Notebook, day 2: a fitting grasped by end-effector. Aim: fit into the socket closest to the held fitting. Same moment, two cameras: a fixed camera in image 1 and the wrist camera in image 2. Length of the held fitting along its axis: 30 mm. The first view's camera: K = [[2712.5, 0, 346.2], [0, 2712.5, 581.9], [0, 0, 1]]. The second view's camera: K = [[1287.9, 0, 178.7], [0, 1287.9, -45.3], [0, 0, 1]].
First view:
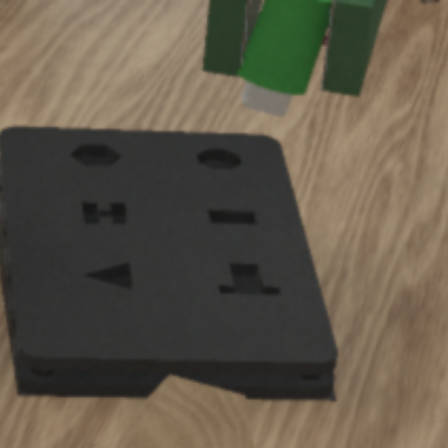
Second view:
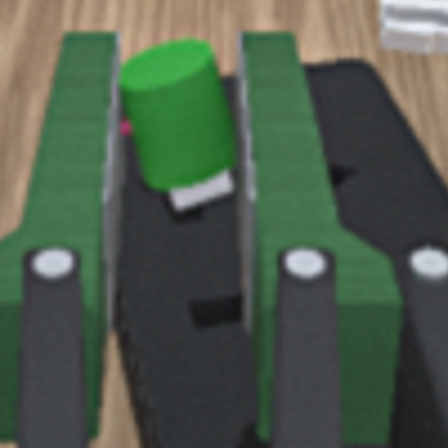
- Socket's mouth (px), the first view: [232, 216]
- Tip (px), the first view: [262, 108]
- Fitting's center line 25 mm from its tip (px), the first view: [297, 11]
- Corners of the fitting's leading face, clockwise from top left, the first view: [241, 98], [280, 108], [283, 117], [244, 107]
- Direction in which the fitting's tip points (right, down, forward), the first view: [-0.33, 0.81, 0.48]
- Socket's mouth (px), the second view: [220, 309]
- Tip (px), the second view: [200, 189]
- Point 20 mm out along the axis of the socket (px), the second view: [225, 231]
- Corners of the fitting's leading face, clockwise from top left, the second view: [169, 187], [222, 169], [231, 190], [177, 209]
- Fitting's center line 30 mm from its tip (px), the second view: [164, 64]
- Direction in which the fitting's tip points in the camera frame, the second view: [0.20, 0.76, 0.61]
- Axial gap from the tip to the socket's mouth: 29.7 mm
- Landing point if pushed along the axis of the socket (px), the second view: [195, 308]
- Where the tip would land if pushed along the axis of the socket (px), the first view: [251, 219]
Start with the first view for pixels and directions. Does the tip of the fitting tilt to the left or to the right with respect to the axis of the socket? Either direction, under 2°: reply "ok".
Left
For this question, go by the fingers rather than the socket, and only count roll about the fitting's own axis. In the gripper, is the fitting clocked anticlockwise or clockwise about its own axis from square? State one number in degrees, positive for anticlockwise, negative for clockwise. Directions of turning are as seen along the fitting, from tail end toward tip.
15
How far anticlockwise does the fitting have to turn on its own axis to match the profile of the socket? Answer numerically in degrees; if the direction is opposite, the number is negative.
-1
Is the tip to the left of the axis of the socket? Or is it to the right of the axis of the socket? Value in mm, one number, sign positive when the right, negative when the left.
4.5
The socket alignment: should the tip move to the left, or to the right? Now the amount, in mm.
Left, 4.5 mm
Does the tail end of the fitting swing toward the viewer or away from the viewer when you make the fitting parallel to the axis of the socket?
Toward
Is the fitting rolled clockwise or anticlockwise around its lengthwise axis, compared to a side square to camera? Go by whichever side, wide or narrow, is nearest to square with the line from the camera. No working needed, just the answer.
Anticlockwise
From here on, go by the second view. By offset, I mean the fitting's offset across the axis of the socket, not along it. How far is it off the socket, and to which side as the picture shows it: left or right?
4.6 mm to the left
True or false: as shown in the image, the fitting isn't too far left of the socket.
False
